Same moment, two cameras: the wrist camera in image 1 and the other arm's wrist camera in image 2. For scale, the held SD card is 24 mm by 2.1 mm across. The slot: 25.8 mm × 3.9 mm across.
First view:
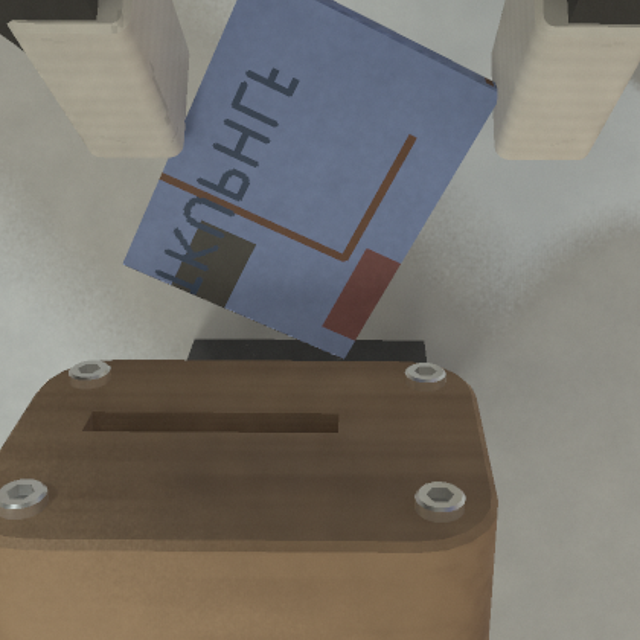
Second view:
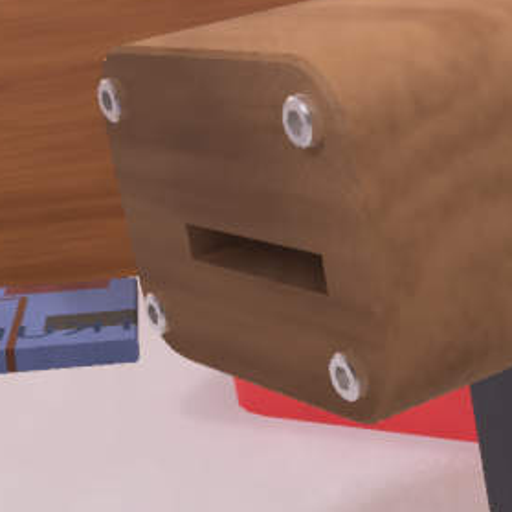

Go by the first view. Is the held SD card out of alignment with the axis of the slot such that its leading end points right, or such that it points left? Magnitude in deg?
25° left
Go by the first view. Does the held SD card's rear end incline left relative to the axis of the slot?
no
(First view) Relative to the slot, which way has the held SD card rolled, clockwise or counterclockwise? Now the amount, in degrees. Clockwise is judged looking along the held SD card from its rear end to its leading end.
0°
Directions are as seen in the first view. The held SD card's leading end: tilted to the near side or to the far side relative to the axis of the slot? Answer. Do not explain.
far side
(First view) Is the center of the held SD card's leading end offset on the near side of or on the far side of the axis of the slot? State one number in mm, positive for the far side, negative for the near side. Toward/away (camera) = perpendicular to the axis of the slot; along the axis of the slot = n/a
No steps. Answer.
+2.2
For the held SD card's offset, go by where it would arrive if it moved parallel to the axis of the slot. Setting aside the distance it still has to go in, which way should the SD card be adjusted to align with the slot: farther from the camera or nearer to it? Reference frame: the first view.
Nearer
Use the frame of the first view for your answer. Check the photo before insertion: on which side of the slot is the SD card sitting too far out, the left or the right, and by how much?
The right, 3.0 mm
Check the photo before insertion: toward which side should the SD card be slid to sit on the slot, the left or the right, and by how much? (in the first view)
The left, 3.0 mm
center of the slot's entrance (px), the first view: (212, 422)
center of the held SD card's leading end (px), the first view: (236, 308)
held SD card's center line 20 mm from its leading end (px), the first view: (321, 143)
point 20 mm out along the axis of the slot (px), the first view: (202, 238)
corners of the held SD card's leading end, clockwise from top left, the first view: (126, 255), (344, 348), (343, 360), (121, 265)
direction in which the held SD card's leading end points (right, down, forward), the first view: [-0.45, 0.77, 0.45]
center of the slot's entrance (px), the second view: (252, 257)
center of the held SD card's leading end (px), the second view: (138, 316)
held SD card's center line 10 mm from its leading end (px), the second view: (28, 325)
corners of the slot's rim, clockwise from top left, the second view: (185, 223), (321, 254), (329, 296), (192, 259)
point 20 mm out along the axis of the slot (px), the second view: (60, 321)
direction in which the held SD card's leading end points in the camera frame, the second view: [0.98, -0.08, 0.16]
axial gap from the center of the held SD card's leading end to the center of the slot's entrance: 11.6 mm
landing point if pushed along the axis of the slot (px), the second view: (244, 280)
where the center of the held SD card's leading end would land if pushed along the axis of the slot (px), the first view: (241, 409)
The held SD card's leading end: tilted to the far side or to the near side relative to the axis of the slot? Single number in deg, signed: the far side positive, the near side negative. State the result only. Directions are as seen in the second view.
-24
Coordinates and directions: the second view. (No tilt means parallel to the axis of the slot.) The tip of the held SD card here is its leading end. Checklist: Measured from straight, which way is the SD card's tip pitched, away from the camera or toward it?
The tip is pitched 24° toward the camera.
